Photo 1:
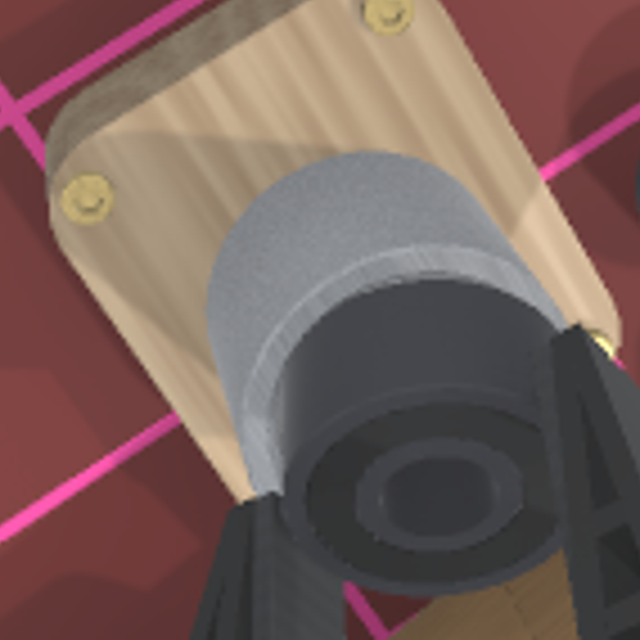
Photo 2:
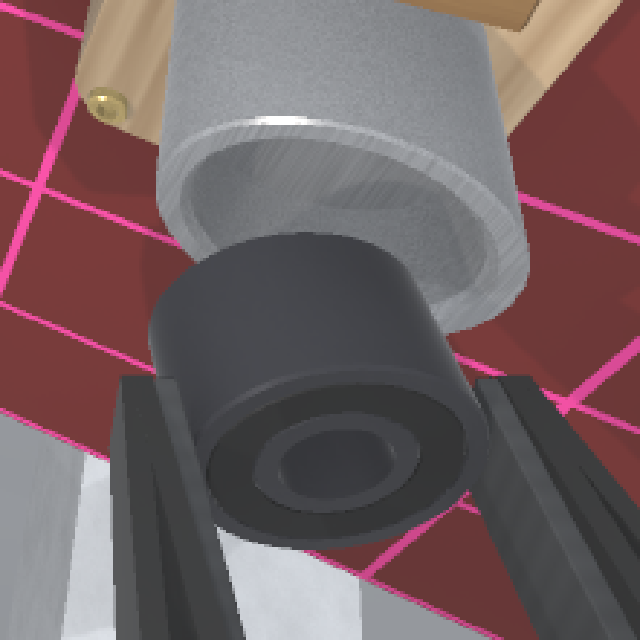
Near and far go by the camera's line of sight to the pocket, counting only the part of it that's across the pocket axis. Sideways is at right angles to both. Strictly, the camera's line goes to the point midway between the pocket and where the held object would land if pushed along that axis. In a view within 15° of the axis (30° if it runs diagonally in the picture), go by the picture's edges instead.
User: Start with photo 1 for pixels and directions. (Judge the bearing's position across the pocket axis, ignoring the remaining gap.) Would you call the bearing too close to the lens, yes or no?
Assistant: Yes
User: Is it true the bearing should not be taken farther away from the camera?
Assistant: No
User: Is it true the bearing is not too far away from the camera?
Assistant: Yes
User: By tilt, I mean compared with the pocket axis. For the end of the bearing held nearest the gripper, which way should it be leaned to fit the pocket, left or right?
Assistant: right
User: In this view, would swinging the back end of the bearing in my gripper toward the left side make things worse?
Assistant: Yes
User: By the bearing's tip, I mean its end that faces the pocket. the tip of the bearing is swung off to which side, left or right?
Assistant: right
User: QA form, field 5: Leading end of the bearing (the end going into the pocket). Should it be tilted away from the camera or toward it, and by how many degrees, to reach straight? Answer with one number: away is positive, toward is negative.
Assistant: 13°
